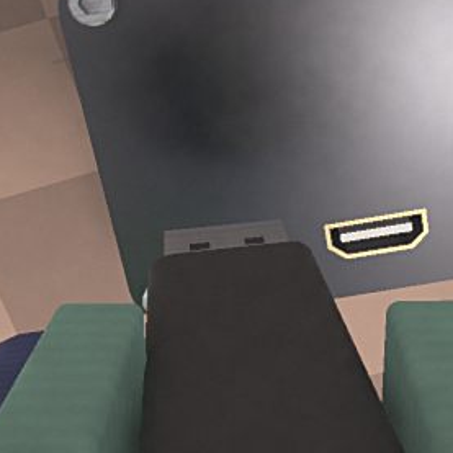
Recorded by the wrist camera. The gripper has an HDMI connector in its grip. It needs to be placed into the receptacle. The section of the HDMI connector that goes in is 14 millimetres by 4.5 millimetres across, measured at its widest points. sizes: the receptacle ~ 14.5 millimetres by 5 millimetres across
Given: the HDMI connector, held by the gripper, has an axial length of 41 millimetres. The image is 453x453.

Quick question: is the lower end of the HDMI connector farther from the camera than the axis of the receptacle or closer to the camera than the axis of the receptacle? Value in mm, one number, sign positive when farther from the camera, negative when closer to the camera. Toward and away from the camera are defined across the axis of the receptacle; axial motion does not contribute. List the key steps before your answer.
Leading end at (223, 240), receptacle at (377, 235)
Gap along the axis ≈ 16.6 mm
Pushed straight in, it lands at (231, 182)
Its miss has a component of 73.5 px closer to the camera
Scale that way ≈ 6.0 px/mm
Offset = 73.5 / 6.0 = 12.2 mm
So: -12.2

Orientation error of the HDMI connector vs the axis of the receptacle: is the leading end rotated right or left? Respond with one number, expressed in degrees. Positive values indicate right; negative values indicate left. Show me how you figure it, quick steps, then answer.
Leading end at (223, 240)
20 mm back along its center line: (248, 366)
If it were straight, that would be at (206, 365)
The difference has a component of 40.2 px right
At about 11.62 px/mm, that's 40.2 / 11.62 = 3.5 mm
Its tail end leans asin(3.5 / 20) = 10° that way, so its leading end points left
So: -10

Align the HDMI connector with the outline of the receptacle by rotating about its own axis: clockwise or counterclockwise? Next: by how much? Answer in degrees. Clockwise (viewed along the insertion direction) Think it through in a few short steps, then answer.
Across its leading end, its midline runs from (164, 246) to (280, 235)
Matched to the receptacle, that would run from (166, 255) to (279, 226)
So it's rolled about 10° clockwise
So: counterclockwise, 10°

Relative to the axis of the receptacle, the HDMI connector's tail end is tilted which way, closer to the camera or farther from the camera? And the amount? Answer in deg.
farther, 3°

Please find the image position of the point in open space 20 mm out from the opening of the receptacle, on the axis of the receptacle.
(411, 322)

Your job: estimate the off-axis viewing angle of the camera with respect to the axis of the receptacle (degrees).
32°

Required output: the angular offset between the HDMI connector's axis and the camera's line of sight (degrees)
32°
